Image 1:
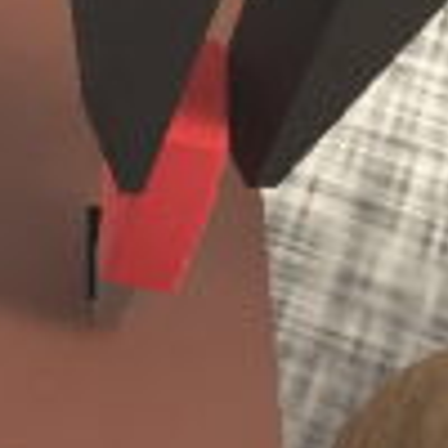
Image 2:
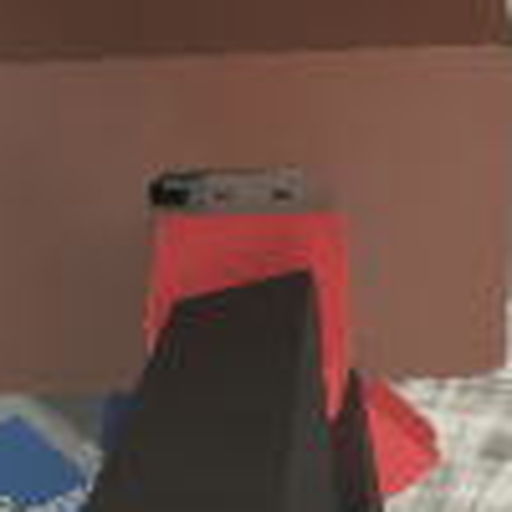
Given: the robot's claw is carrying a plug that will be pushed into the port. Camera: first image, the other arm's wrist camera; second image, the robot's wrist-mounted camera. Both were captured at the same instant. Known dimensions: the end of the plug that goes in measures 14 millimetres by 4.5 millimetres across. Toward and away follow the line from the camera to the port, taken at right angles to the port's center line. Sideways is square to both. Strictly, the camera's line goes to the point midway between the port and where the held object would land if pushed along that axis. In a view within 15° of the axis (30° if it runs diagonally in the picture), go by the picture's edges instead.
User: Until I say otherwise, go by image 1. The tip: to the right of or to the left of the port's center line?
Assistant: right
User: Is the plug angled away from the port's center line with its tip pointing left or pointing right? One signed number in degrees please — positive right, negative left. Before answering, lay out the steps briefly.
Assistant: Tip at (116, 280)
20 mm back along its center line: (165, 153)
If it were straight, that would be at (161, 153)
The difference has a component of 4.3 px right
At about 10.13 px/mm, that's 4.3 / 10.13 = 0.4 mm
Its rear end leans asin(0.4 / 20) = 1° that way, so its tip points left
So: -1
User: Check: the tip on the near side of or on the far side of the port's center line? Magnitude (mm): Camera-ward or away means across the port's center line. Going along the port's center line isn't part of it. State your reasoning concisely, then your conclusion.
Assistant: Image 1: tip at (116, 280), port at (110, 254)
Image 2: tip at (254, 185), port at (215, 187)
Let g be the gap along the axis, d the offset away from image 1's camera, and s the offset to the right in image 1
s ≈ 1.5 mm
In image 1 it looks -2.5 mm out along the axis: 0.7 g + 0.71 d = -2.5
In image 2 it looks 4.1 mm across the axis (right is positive): -0.99 d + 0.12 s = 4.1
Solving: g = 0.4 mm, d = -4.0 mm
So: 4.0 mm to the near side
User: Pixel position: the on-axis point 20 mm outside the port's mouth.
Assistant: (155, 127)
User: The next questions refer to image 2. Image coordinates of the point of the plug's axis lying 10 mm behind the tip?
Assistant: (252, 248)
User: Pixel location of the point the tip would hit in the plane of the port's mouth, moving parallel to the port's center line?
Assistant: (254, 183)
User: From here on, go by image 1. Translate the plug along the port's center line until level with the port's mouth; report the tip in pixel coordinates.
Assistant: (115, 283)
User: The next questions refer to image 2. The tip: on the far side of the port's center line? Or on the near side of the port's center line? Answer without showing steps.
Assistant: near side
